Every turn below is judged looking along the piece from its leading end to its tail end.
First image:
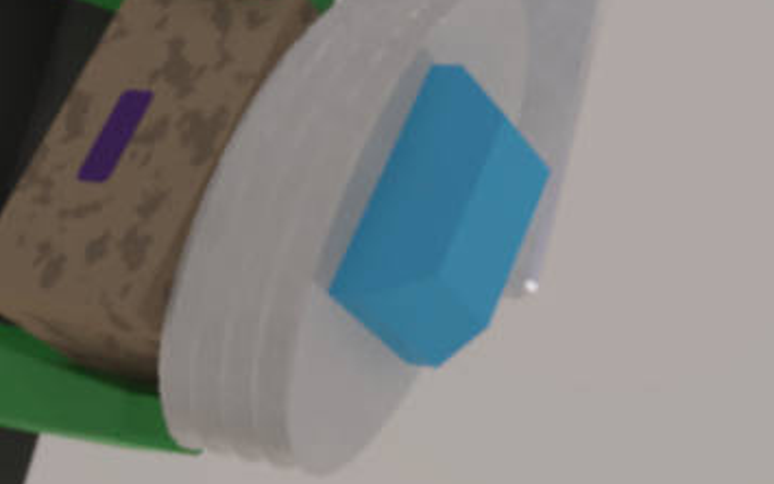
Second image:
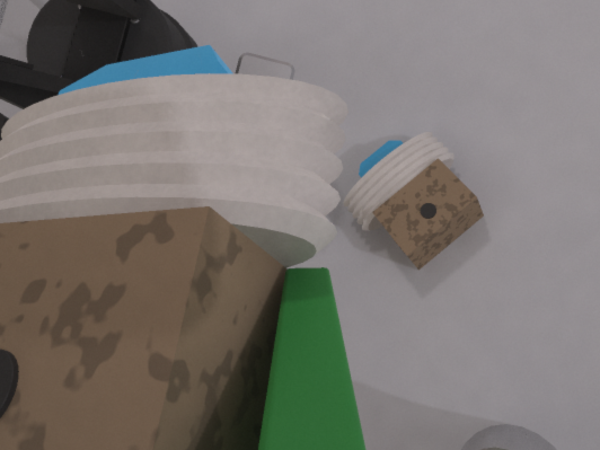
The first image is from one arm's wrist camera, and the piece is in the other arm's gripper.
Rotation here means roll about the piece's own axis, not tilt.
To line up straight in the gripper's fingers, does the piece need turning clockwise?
no
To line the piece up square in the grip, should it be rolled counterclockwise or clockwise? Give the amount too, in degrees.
counterclockwise, 18.7°
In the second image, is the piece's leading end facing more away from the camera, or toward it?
away
